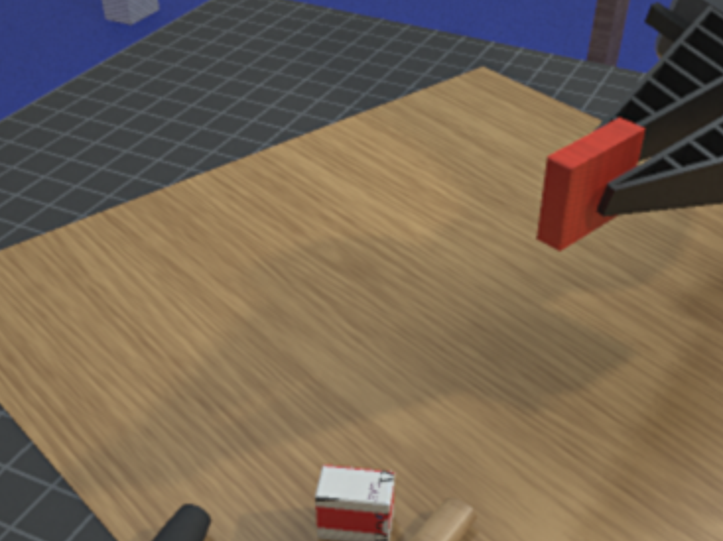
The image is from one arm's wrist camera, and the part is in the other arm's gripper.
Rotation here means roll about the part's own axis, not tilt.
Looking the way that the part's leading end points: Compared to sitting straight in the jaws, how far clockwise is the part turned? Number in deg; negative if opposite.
+12.5
